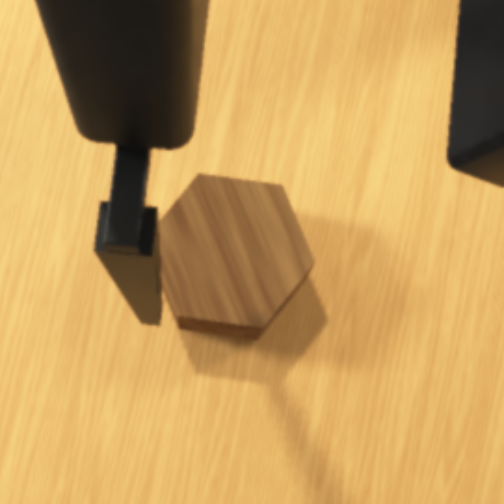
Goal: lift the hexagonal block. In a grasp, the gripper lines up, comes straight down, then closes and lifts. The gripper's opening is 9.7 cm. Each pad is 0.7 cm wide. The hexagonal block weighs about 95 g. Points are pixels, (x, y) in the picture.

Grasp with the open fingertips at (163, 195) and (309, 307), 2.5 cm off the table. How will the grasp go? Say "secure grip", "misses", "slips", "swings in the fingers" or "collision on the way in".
secure grip
